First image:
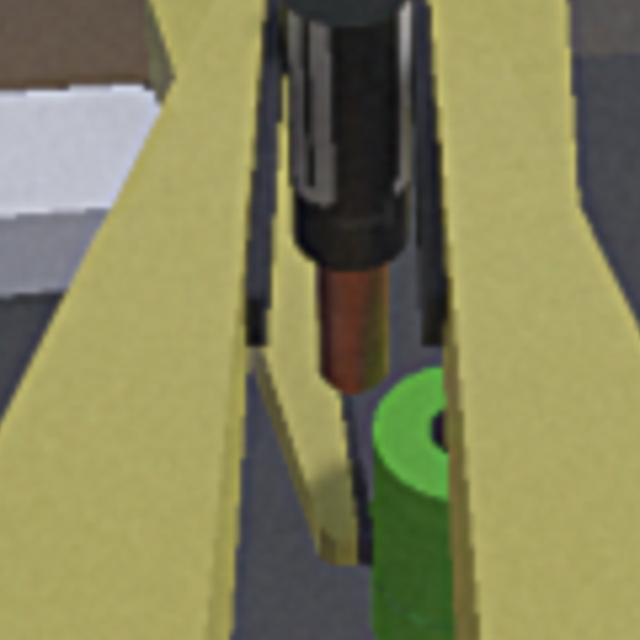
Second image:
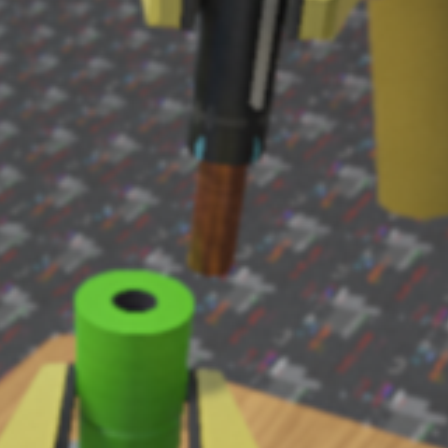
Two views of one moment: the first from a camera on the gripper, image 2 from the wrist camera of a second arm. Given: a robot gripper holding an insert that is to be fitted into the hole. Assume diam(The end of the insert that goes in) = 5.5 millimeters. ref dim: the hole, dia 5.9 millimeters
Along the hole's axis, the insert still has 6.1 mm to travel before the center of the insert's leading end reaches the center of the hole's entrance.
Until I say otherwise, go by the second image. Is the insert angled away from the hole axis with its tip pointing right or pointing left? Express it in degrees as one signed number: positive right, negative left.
-1
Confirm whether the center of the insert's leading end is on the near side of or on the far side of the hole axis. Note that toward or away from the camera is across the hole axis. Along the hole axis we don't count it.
Near side
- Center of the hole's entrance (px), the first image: (465, 430)
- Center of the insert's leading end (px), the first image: (353, 369)
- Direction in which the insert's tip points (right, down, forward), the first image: [0.01, 0.79, 0.62]
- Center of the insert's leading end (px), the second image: (210, 266)
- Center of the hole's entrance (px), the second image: (134, 300)
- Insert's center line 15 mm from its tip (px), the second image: (226, 140)
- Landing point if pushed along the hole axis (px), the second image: (206, 311)
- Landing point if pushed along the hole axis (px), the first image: (353, 424)
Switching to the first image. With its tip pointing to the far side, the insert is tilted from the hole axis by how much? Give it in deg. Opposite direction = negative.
1
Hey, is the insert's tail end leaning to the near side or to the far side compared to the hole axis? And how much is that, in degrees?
Near side, 1 degree
